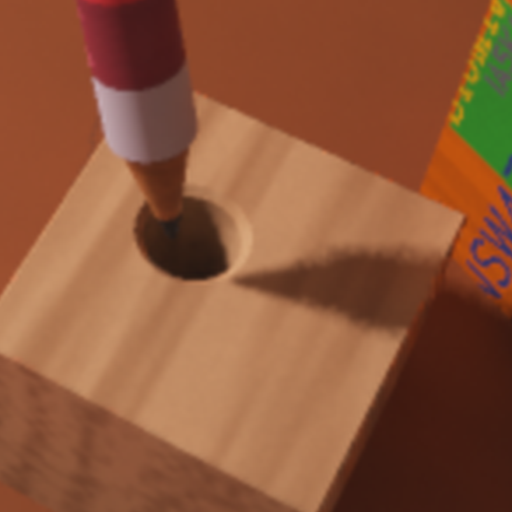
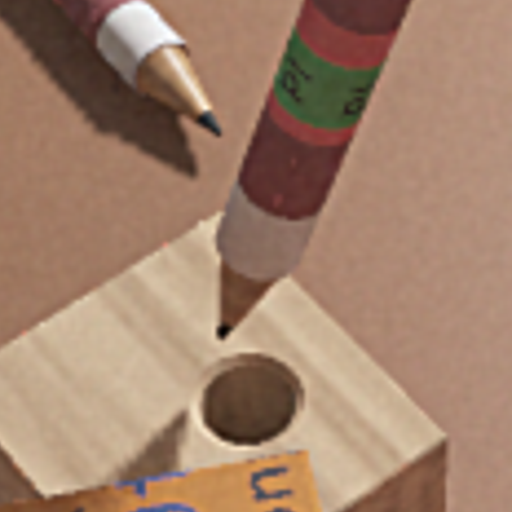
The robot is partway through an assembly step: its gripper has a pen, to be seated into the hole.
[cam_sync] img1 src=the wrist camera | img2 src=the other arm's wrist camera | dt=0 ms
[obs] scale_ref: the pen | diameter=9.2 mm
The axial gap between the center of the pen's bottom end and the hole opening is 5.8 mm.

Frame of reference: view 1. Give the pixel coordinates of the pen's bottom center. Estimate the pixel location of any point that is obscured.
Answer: [172, 236]
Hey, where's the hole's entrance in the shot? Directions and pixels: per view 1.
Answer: [192, 233]
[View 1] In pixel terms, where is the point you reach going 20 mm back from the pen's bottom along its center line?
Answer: [143, 89]
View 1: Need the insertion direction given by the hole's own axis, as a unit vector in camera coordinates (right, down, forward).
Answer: [0.03, 0.61, 0.79]
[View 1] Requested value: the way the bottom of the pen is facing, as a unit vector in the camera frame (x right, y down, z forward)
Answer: [0.24, 0.78, 0.58]
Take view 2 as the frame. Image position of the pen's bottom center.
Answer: [221, 337]
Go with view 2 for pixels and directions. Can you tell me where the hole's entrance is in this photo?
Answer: [247, 400]
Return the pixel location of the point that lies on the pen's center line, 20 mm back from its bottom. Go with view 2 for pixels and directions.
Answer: [272, 211]
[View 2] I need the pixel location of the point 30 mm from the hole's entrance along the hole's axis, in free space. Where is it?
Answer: [229, 229]
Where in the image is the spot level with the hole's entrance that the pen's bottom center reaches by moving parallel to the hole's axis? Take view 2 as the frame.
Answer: [224, 368]
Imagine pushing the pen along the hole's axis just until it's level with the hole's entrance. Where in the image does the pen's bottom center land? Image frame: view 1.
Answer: [167, 264]
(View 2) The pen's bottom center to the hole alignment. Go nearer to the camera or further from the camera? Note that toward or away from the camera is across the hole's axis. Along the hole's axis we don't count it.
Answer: nearer
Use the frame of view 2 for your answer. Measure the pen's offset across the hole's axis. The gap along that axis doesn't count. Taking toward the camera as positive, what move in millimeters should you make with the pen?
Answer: 4.5 mm
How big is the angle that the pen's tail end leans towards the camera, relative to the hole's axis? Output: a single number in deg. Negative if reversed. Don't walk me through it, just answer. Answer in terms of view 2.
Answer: -4
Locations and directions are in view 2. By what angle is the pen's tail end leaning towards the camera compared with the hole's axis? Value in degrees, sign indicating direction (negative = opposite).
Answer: -4
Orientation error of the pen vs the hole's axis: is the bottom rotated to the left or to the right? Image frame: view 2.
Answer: left
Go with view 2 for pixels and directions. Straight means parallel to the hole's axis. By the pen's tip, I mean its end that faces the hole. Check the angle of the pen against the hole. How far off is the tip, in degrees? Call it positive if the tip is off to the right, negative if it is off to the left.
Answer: -19°
